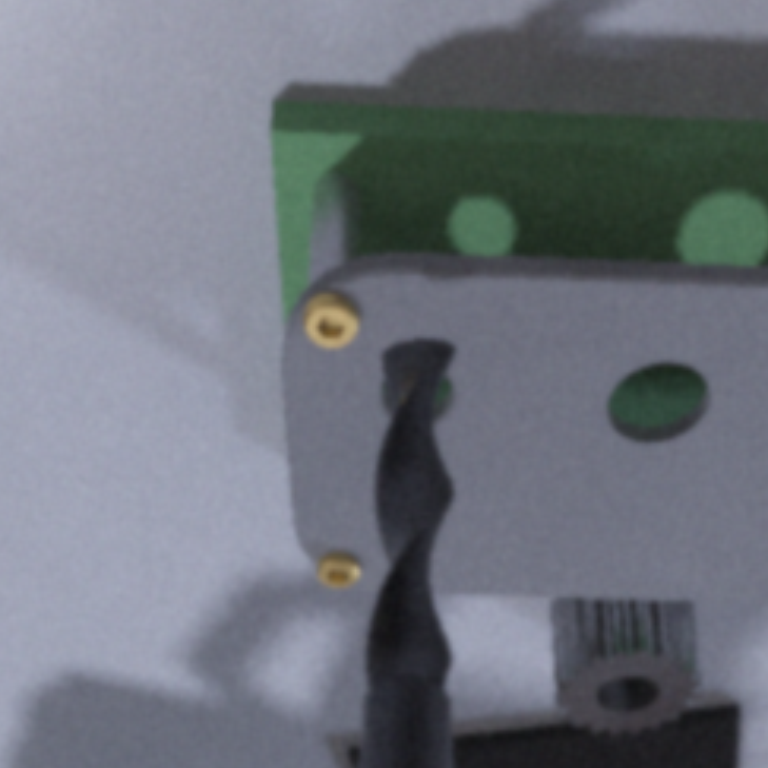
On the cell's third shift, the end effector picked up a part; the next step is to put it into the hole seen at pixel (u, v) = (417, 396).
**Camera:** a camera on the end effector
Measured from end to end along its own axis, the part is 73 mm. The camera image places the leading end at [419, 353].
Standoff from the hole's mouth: 8.2 mm
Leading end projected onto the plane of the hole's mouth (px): [419, 293]

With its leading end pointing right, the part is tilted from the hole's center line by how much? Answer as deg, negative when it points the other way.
1
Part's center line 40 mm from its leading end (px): [407, 693]

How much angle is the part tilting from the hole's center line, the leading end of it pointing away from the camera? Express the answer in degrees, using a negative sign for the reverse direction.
1

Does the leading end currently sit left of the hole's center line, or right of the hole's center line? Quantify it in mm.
Right, 0.2 mm
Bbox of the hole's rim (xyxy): [380, 366, 454, 424]

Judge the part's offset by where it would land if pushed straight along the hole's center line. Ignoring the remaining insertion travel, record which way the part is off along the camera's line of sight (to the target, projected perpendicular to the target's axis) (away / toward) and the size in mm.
Toward, 12.8 mm

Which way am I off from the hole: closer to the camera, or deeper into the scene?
Closer to the camera.
